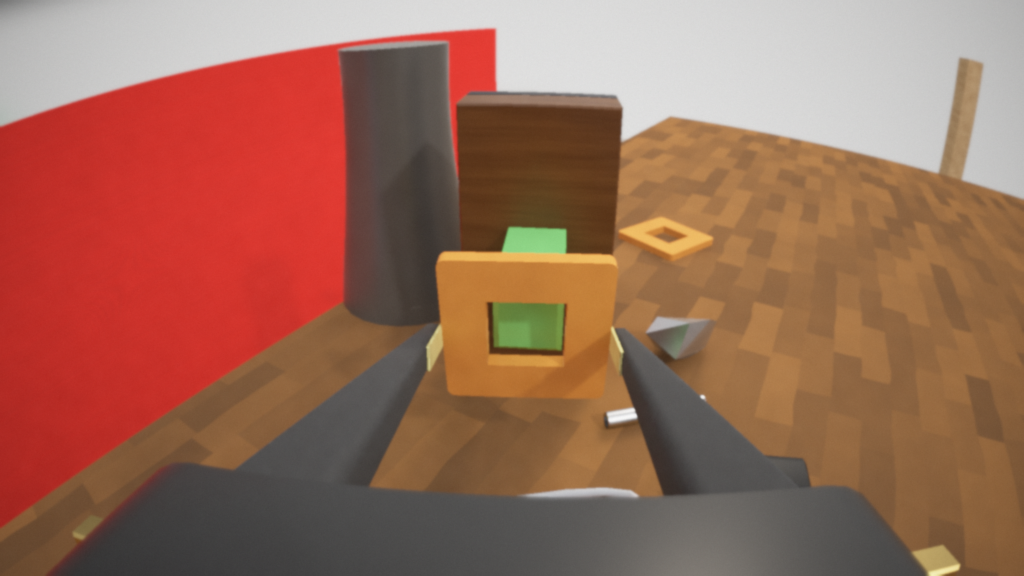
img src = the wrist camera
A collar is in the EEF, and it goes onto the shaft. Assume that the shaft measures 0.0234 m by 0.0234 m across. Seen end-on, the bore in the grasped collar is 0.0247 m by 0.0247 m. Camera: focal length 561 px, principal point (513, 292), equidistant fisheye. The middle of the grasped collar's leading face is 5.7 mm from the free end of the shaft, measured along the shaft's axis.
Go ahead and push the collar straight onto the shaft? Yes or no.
No. Swing the collar's rear end 3° left and 4° to the near side, pivoting on its leading end. Shift the collar 3 mm to the far side. Then guide it straight on.
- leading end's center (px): (526, 325)
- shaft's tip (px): (527, 323)
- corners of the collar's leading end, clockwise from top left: (438, 251), (616, 254), (601, 388), (450, 384)
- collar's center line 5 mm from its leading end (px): (526, 334)
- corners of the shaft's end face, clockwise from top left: (498, 296), (558, 298), (555, 348), (498, 345)
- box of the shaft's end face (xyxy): [498, 296, 558, 348]
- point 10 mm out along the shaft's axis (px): (525, 339)
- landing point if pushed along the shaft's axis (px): (527, 316)
